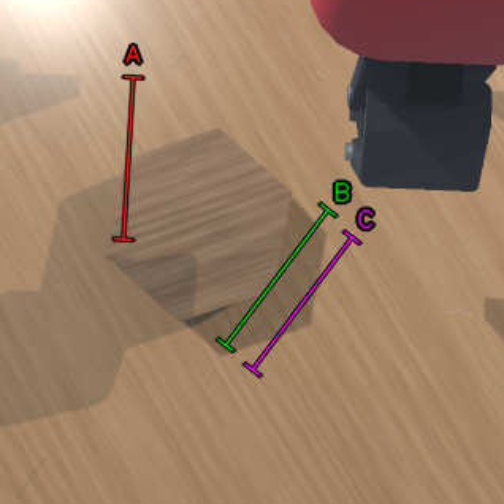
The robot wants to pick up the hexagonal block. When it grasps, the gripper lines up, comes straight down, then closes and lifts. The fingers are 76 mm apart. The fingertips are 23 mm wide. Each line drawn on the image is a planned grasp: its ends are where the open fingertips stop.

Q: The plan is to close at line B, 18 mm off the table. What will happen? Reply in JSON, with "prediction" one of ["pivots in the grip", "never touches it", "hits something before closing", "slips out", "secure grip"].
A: {"prediction": "slips out"}
